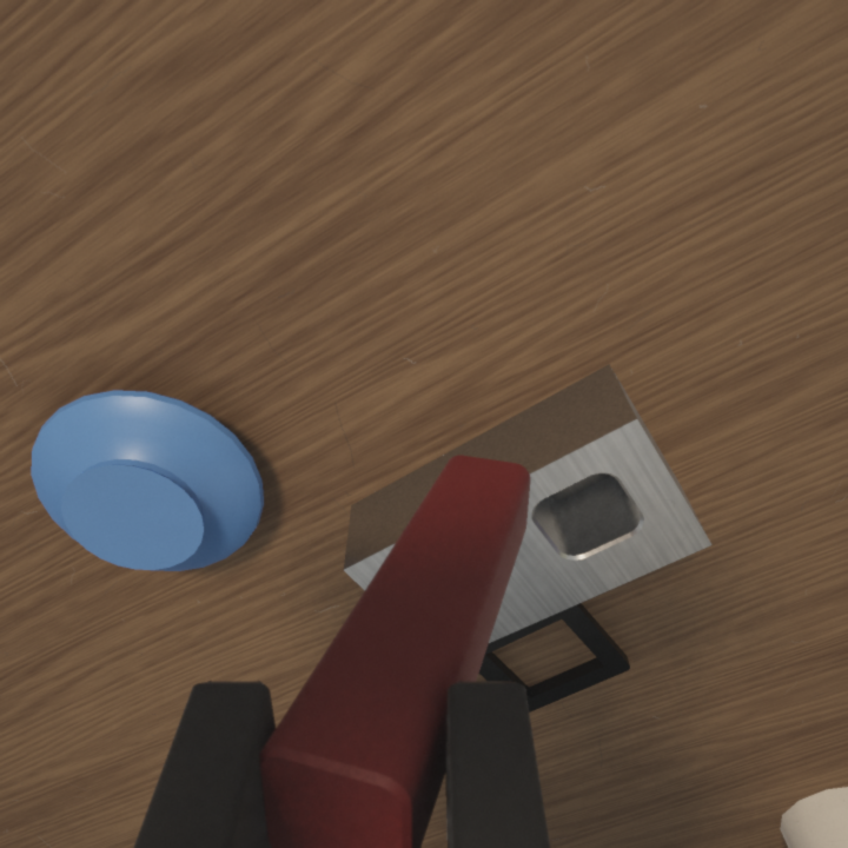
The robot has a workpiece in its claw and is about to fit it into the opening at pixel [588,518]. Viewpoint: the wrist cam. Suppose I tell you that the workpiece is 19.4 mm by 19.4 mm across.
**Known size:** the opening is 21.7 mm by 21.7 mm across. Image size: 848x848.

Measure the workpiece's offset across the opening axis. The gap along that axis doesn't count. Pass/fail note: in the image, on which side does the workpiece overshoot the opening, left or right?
Left
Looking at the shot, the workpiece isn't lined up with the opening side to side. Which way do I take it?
Right
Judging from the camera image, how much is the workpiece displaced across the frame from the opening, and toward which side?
21.8 mm toward the left
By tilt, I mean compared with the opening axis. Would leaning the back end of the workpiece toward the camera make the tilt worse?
Yes
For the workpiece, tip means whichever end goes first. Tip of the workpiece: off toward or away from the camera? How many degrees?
Away, 15°
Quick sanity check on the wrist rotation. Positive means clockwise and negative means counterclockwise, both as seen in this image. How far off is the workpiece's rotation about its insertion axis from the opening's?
33°
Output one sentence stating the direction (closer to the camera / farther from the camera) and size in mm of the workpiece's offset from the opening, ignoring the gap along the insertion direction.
The workpiece is 17.0 mm closer to the camera.
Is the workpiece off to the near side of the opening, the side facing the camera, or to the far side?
near
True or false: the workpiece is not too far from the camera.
True
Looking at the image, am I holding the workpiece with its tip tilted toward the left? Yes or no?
No
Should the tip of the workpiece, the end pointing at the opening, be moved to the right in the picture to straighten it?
No
